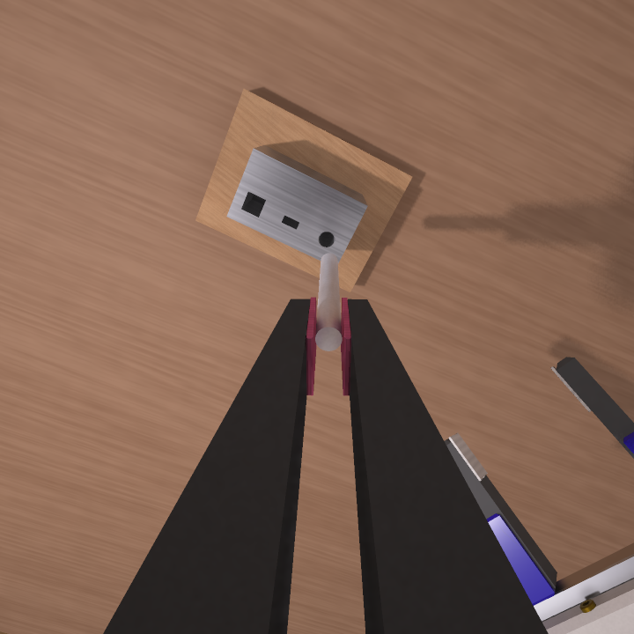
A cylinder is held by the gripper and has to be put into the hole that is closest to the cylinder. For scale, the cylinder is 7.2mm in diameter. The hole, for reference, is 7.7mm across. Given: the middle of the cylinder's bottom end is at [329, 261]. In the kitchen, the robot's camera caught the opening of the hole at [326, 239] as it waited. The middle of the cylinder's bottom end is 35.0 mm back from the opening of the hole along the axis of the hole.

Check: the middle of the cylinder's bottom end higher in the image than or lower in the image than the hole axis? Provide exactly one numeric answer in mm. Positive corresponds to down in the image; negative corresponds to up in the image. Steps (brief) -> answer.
Tip at [329, 261], hole at [326, 239]
Gap along the axis ≈ 35.0 mm
Pushed straight in, it lands at [329, 241]
Its miss has a component of 2.1 px down in the image
Scale that way ≈ 2.0 px/mm
Offset = 2.1 / 2.0 = 1.0 mm
Answer: 1.0
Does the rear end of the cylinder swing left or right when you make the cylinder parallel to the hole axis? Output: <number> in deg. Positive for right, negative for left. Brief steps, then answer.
Tip at [329, 261]
50 mm back along its center line: [328, 304]
If it were straight, that would be at [328, 304]
The difference has a component of 0.0 px left
At about 3.1 px/mm, that's 0.0 / 3.1 = 0.0 mm
Its rear end leans asin(0.0 / 50) = 0° that way
Answer: 0
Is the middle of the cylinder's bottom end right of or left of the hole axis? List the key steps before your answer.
Tip at [329, 261], hole at [326, 239]
Gap along the axis ≈ 35.0 mm
Pushed straight in, it lands at [329, 241]
Its miss has a component of 2.9 px right
Scale that way ≈ 2.02 px/mm
Offset = 2.9 / 2.02 = 1.4 mm
Answer: Right
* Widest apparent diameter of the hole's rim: 16 px
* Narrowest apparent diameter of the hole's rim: 15 px
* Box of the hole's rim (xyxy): [318, 232, 334, 247]
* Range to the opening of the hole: 22.7 cm
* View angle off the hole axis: 13°
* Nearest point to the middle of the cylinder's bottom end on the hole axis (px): [325, 258]
